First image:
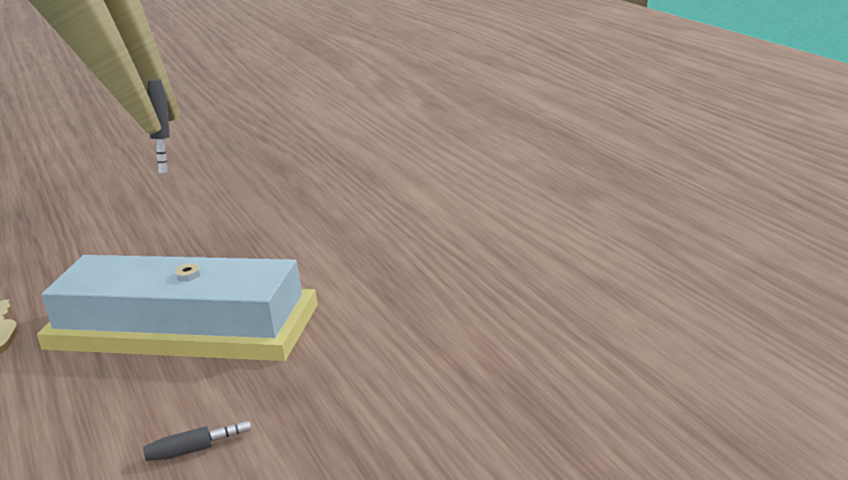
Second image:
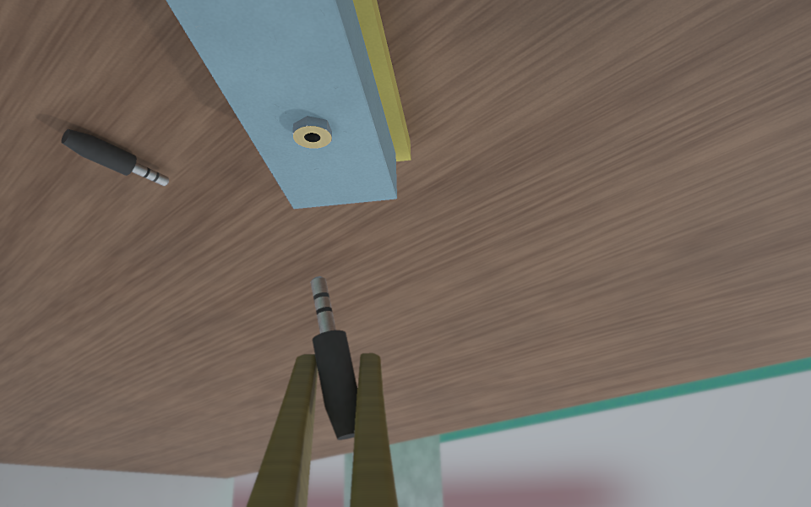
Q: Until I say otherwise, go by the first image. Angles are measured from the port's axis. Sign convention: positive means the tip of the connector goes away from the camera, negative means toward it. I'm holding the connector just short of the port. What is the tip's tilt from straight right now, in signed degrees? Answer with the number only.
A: -9.1

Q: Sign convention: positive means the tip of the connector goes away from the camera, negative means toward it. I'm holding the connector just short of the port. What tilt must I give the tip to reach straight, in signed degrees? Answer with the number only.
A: 9.1

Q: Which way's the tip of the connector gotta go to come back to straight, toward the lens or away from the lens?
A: Away

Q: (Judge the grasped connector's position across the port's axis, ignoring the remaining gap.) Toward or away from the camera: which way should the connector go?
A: Toward the camera

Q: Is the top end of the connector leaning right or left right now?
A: Right

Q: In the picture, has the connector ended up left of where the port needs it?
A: Yes

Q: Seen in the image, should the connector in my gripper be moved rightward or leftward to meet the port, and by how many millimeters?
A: Rightward, 0.7 mm
